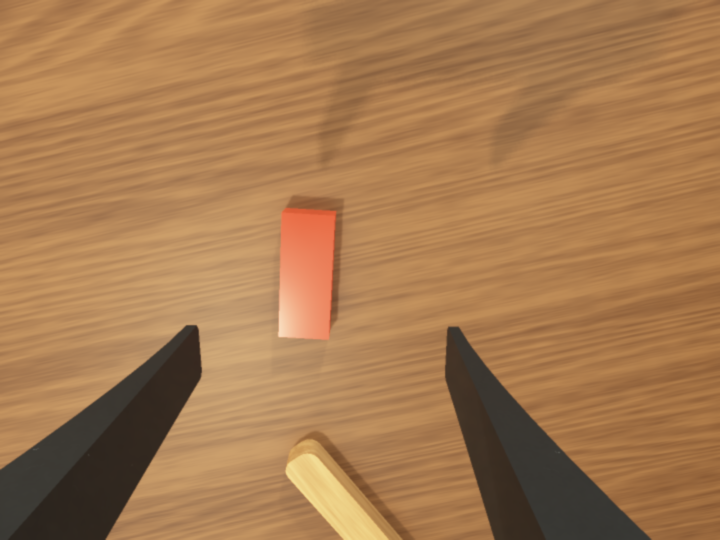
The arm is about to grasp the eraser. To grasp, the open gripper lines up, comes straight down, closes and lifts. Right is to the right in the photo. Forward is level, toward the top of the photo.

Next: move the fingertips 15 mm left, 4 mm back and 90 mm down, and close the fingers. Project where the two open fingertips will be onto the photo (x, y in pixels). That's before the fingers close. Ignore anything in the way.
(226, 273) and (378, 274)

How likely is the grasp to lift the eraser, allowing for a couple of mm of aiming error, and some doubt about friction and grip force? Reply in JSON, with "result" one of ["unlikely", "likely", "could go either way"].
{"result": "could go either way"}

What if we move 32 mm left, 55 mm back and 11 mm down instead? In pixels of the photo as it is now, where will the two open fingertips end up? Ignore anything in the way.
(123, 495) and (332, 496)

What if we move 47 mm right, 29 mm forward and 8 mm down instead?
(376, 239) and (621, 241)

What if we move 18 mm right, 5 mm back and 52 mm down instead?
(290, 305) and (472, 306)

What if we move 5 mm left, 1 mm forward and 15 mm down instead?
(197, 325) and (420, 326)

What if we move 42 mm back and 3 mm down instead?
(214, 476) and (438, 478)

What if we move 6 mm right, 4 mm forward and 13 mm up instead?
(209, 357) and (479, 358)

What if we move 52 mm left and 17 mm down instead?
(43, 326) and (263, 327)
